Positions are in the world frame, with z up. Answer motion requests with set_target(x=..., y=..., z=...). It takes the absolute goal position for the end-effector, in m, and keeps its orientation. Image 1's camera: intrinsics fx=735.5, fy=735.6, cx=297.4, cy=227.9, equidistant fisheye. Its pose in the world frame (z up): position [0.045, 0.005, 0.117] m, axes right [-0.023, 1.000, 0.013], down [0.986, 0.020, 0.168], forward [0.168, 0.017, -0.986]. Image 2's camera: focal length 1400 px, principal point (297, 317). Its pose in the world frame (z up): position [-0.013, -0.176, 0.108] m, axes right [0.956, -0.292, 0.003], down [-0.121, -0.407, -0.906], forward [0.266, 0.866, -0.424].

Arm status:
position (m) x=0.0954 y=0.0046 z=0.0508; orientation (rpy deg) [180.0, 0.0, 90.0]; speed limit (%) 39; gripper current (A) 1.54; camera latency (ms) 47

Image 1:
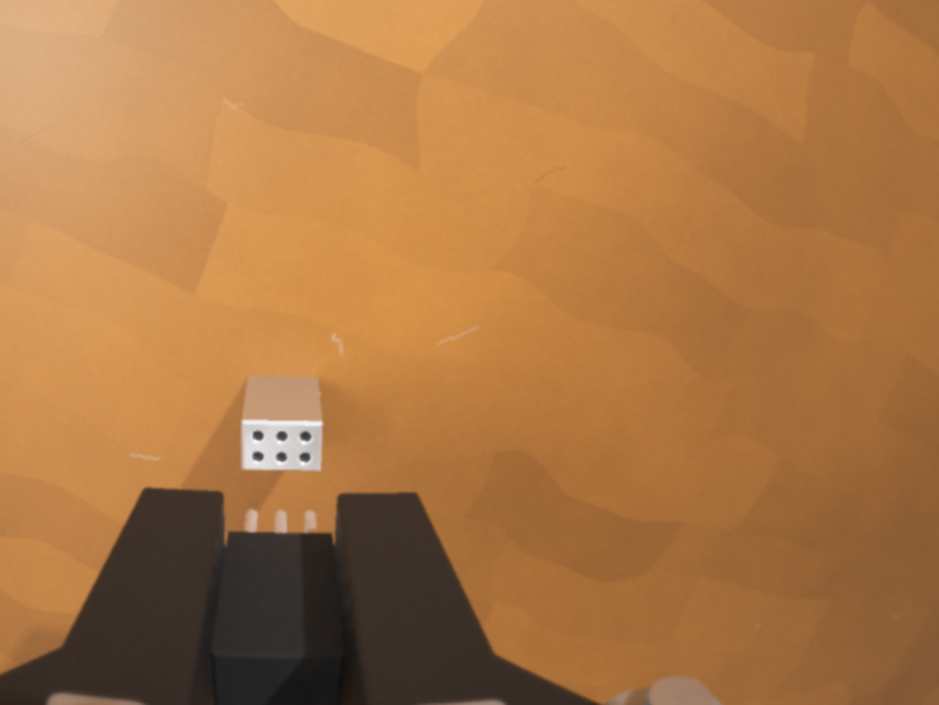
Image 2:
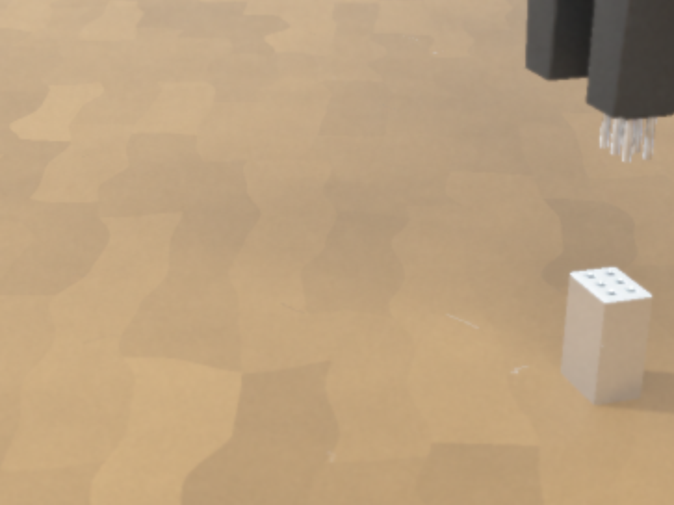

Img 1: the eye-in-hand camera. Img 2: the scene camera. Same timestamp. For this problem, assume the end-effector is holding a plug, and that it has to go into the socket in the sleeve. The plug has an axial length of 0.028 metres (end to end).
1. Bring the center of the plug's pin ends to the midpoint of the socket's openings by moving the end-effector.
set_target(x=0.0953, y=0.0046, z=0.0291)
